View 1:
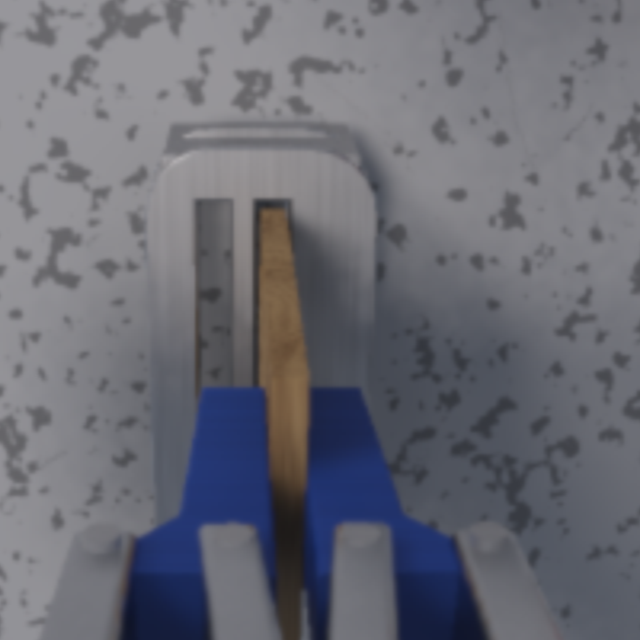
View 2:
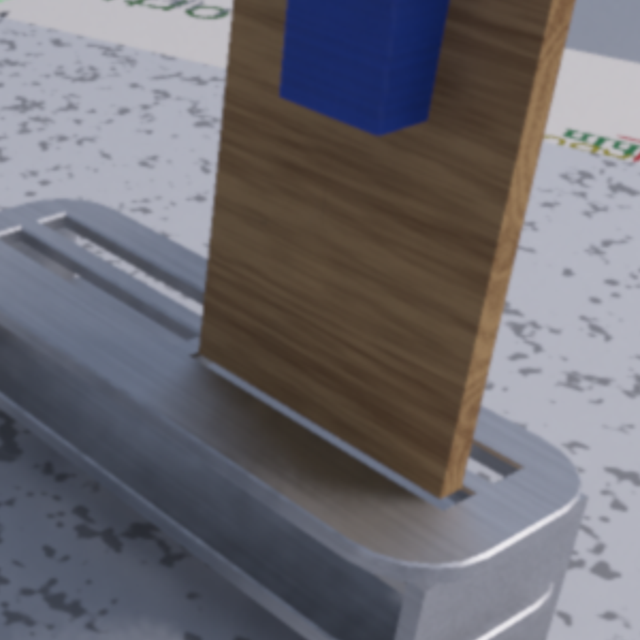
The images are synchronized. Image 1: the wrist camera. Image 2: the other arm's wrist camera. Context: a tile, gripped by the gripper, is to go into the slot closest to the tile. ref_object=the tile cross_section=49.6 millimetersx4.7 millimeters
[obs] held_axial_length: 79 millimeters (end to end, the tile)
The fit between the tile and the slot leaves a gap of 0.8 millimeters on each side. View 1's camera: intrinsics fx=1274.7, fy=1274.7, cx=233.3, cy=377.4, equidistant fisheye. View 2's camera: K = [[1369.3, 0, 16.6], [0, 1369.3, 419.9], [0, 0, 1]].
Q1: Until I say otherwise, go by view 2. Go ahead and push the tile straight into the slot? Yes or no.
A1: Yes. It's lined up and straight, so slide it straight in.
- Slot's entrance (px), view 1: (271, 330)
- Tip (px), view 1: (271, 333)
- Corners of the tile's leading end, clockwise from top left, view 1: (260, 208), (285, 208), (281, 449), (258, 449)
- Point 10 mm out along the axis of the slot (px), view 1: (273, 350)
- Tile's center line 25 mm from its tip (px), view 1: (275, 386)
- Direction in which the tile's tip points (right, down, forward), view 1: [0.00, -0.40, 0.92]
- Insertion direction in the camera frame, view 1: [0.00, -0.40, 0.92]
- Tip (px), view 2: (320, 416)
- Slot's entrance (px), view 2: (322, 419)
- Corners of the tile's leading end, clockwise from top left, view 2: (198, 354), (218, 346), (461, 489), (439, 500)
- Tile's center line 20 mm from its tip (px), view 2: (338, 301)
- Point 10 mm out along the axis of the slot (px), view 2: (331, 363)
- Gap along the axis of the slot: 0.2 mm
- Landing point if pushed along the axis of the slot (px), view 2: (319, 417)
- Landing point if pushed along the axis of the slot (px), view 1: (271, 333)
